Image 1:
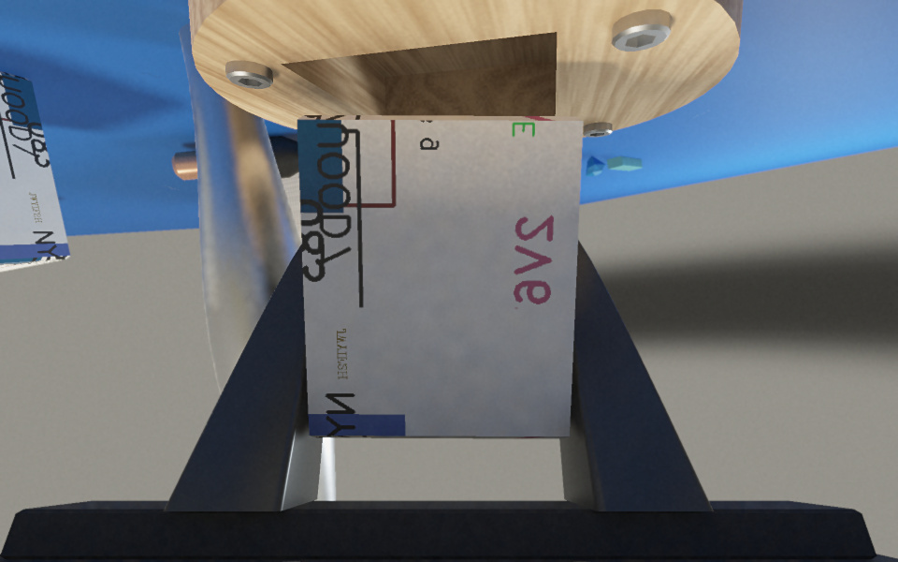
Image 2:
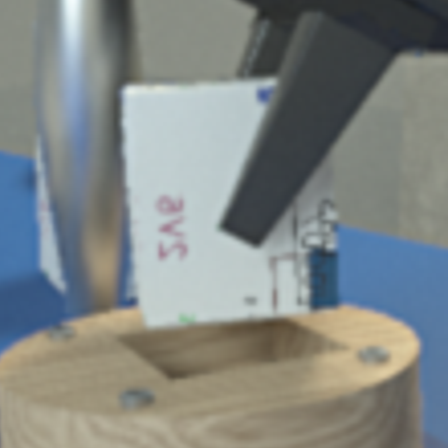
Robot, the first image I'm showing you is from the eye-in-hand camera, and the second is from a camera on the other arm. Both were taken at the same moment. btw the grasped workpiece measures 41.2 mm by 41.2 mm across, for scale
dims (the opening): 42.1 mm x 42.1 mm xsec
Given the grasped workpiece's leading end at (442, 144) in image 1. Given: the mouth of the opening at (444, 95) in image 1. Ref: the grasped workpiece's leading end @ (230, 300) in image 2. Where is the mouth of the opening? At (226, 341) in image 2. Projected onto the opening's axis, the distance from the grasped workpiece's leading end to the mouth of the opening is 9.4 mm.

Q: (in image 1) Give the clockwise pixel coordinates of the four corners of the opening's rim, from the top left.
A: (280, 64), (557, 31), (555, 117), (385, 128)
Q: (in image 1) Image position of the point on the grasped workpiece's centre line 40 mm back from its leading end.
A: (441, 345)
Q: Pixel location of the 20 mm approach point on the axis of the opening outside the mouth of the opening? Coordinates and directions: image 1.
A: (444, 200)
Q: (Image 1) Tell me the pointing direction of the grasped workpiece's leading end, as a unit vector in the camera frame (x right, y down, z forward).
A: [0.00, -0.99, -0.12]
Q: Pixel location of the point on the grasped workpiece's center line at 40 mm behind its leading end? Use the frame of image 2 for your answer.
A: (219, 125)
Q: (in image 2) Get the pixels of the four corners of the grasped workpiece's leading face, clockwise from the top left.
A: (137, 290), (297, 276), (335, 311), (150, 329)
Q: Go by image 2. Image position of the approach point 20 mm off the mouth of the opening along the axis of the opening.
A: (221, 255)
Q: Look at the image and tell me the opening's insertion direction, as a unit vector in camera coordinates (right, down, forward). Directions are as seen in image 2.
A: [0.05, 0.99, 0.11]
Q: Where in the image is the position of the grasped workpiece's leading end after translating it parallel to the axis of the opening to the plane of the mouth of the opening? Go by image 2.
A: (232, 340)
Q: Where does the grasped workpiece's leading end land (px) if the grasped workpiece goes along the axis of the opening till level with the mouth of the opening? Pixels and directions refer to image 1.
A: (442, 93)
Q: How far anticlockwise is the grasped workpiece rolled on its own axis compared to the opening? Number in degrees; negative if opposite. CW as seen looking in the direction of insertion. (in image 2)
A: -14
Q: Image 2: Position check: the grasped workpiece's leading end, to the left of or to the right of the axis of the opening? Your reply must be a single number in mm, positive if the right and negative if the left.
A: 1
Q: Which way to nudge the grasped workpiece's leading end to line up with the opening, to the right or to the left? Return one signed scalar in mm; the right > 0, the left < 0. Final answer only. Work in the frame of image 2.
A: -1
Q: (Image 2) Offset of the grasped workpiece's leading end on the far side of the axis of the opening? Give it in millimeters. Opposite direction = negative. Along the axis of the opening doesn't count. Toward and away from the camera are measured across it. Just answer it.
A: 1
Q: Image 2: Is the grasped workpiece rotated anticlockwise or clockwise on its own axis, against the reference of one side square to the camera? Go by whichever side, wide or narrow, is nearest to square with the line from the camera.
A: anticlockwise
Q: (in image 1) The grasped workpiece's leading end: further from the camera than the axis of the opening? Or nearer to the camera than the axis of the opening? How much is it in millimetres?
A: nearer, 1 mm
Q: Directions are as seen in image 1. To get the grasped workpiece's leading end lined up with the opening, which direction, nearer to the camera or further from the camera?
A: further
